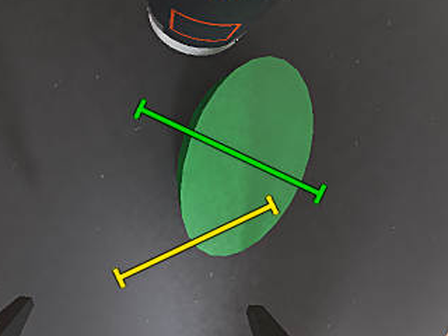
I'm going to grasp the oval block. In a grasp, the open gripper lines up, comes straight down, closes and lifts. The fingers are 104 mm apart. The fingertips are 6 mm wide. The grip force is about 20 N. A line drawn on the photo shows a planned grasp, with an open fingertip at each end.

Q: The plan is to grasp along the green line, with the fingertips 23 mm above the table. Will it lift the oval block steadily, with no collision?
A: Yes.
